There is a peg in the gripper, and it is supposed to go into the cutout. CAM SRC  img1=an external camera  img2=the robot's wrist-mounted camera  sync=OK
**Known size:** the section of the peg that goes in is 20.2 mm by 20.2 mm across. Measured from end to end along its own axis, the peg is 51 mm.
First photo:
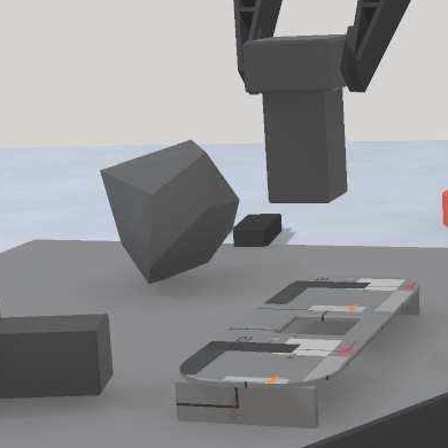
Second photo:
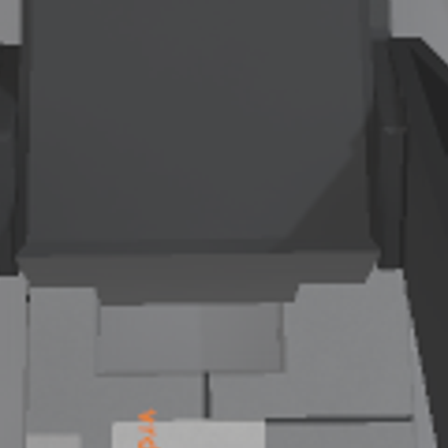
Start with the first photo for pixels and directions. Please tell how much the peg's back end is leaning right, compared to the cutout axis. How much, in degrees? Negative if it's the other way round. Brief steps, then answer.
Bottom at (308, 198)
50 mm back along its center line: (300, 41)
If it were straight, that would be at (301, 41)
The difference has a component of 1.0 px left
At about 3.18 px/mm, that's 1.0 / 3.18 = 0.3 mm
Its back end leans asin(0.3 / 50) = 0° that way
Final answer: 0
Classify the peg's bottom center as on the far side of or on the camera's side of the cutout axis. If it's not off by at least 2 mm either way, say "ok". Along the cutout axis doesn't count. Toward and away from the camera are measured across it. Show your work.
Bottom at (308, 198), cutout at (318, 324)
Gap along the axis ≈ 42.0 mm
Pushed straight in, it lands at (314, 324)
Its miss has a component of 0.2 px away from the camera
Scale that way ≈ 0.78 px/mm
Offset = 0.2 / 0.78 = 0.3 mm
Final answer: ok
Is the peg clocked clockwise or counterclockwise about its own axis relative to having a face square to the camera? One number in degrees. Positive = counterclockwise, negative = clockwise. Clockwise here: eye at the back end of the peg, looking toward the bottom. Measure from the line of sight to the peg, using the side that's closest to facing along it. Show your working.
Across its bottom, its midline runs from (280, 198) to (337, 198)
Square to the camera, that would run from (279, 199) to (338, 196)
So it's rolled about 18° clockwise
Final answer: -18
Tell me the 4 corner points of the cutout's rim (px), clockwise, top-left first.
(273, 332), (296, 314), (361, 316), (342, 335)
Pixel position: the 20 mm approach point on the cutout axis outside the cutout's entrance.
(315, 264)
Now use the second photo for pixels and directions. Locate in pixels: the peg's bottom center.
(196, 209)
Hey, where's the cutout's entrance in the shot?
(188, 278)
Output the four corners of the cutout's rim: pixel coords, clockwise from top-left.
(100, 192), (275, 189), (280, 368), (98, 371)
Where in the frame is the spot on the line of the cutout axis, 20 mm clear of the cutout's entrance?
(187, 249)
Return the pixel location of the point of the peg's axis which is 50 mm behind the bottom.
(196, 78)
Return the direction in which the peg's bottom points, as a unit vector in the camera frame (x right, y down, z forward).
[-0.02, 0.36, 0.93]
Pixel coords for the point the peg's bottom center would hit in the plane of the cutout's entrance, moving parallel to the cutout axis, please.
(197, 277)
